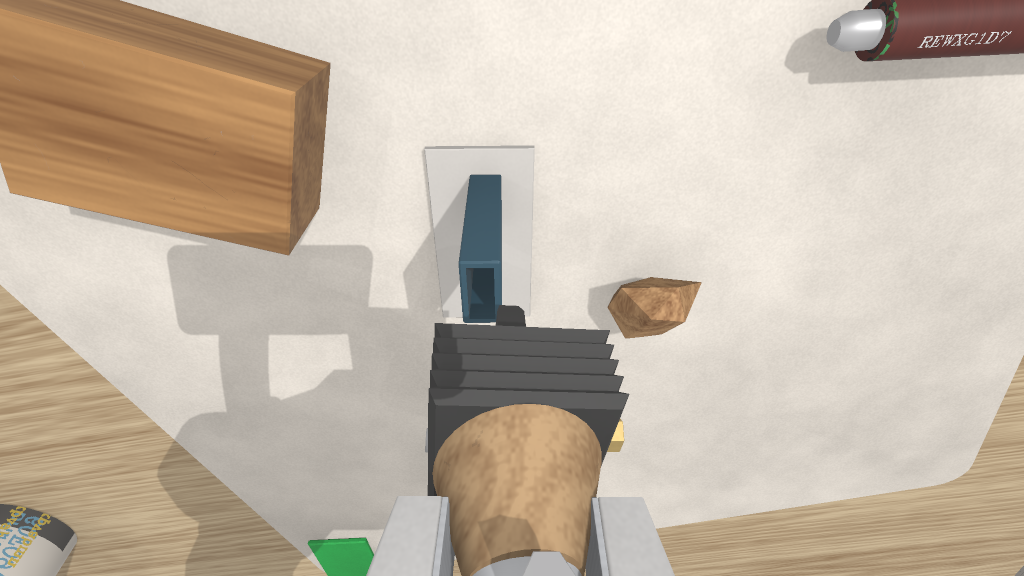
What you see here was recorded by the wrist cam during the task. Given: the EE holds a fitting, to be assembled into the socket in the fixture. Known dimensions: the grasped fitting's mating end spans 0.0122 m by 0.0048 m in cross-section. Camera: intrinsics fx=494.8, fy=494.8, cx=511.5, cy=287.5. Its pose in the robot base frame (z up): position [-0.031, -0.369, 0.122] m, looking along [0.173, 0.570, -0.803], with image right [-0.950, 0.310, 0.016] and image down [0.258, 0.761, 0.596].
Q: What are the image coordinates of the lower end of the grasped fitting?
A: [506, 323]

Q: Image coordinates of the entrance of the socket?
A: [481, 294]

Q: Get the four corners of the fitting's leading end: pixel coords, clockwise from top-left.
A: [499, 304], [518, 305], [513, 340], [495, 339]

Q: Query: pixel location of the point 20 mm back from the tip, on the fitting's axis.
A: [512, 407]

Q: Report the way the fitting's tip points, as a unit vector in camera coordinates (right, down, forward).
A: [-0.06, -0.62, 0.78]

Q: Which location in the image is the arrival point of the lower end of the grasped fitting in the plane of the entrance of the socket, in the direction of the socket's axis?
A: [506, 302]

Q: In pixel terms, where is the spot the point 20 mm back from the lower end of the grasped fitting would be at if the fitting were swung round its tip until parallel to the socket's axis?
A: [507, 405]

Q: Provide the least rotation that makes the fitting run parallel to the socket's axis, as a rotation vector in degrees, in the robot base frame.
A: [3, 2, 0]

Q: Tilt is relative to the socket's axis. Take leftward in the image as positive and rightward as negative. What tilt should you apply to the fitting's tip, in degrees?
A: -2.3°

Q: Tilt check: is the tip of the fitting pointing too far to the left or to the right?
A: left

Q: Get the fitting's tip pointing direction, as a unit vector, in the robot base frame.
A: [0.03, -0.05, -1.00]

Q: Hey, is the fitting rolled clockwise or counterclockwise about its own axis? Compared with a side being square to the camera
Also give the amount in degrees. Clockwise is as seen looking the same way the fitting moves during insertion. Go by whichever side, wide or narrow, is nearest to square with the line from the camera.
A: 8.7 degrees clockwise

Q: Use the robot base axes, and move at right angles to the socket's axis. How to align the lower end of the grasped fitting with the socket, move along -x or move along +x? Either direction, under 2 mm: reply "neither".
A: +x

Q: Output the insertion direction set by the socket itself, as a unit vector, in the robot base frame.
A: [0.00, 0.00, -1.00]

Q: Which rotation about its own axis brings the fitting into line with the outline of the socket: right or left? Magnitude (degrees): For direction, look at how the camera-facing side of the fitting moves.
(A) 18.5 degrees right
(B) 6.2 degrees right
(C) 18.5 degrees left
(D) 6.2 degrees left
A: D

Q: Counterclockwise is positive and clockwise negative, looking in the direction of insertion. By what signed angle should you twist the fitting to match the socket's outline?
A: +6.2°

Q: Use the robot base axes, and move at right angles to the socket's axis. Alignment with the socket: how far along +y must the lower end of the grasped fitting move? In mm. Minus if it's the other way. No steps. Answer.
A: -3

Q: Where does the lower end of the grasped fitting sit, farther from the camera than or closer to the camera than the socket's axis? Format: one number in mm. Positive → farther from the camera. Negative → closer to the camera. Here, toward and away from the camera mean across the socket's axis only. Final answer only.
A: 2

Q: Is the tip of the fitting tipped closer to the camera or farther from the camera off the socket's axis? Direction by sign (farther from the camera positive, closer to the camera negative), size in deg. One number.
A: -1.9
